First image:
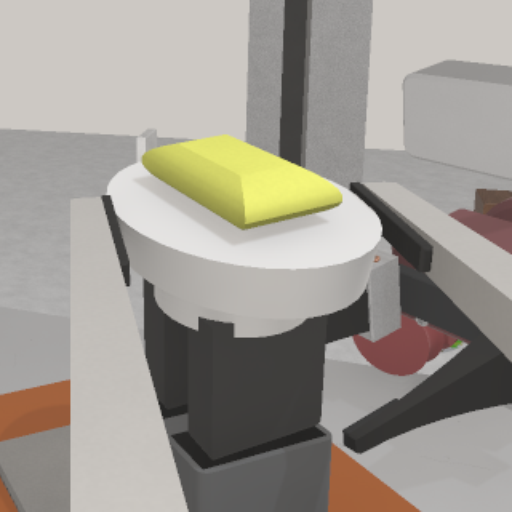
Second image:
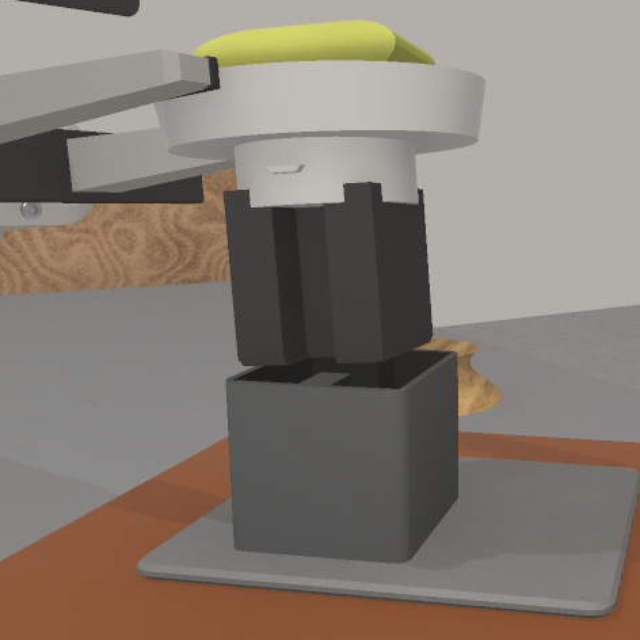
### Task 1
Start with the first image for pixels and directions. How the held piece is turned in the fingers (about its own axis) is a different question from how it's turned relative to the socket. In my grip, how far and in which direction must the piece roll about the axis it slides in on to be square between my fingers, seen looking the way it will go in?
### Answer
21° clockwise
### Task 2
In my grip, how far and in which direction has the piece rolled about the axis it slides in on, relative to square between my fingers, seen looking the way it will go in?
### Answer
21° counterclockwise
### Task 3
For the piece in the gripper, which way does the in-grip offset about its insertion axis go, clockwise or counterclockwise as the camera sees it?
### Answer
counterclockwise
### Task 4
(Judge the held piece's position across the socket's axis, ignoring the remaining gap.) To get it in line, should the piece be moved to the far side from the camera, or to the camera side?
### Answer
To the far side from the camera, 0.7 mm.
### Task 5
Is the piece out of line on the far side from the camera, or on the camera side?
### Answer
On the camera side, 0.7 mm.
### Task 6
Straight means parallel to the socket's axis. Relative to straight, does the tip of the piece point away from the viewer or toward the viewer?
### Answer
away
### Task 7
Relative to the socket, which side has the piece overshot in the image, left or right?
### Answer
Right
